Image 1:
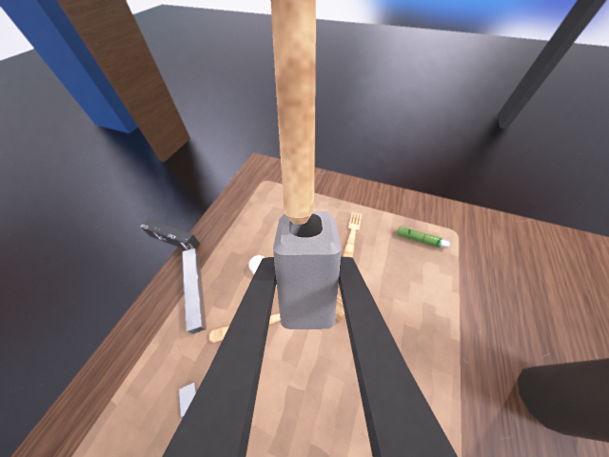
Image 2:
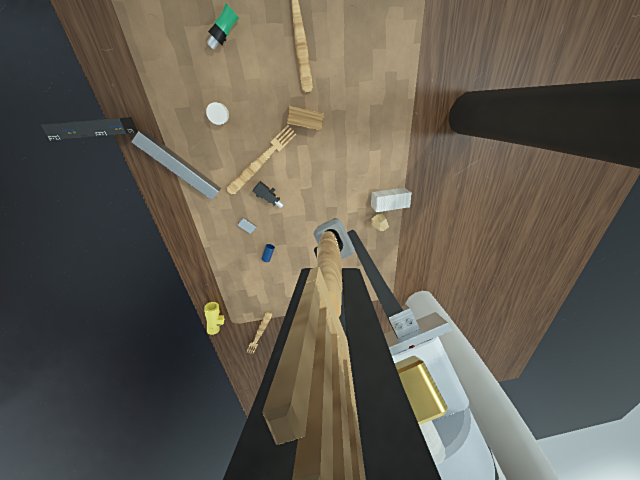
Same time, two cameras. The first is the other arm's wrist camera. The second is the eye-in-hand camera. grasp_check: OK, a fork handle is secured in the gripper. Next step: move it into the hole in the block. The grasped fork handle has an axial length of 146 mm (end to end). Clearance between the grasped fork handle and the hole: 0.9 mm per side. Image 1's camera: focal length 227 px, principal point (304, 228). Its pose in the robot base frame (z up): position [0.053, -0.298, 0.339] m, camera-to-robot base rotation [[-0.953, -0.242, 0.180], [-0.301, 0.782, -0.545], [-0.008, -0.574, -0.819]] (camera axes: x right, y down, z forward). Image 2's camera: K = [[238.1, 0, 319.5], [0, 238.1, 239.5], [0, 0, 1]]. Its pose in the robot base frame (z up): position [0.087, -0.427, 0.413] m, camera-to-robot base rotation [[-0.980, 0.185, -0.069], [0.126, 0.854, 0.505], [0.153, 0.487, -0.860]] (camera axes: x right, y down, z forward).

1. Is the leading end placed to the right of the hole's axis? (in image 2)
No
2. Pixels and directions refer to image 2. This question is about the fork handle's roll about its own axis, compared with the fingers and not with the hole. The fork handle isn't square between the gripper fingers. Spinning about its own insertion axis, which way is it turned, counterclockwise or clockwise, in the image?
counterclockwise
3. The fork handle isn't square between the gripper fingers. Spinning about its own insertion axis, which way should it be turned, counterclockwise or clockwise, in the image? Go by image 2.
clockwise
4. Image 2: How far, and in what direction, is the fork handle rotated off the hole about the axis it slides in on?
5.6 degrees clockwise
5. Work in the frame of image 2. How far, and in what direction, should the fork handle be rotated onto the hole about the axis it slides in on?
5.6 degrees counterclockwise
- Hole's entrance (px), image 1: (305, 224)
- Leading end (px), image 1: (299, 217)
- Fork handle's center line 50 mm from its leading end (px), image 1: (295, 29)
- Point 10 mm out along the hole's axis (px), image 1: (305, 197)
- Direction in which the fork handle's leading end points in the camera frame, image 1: [0.01, 0.87, 0.50]
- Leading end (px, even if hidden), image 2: (329, 242)
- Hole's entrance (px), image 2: (332, 241)
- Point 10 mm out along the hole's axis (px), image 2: (333, 243)
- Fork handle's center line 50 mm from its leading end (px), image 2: (329, 256)
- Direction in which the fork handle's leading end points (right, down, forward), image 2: [0.04, -0.12, 0.99]
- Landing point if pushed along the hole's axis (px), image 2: (329, 241)
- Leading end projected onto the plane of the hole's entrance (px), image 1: (300, 223)
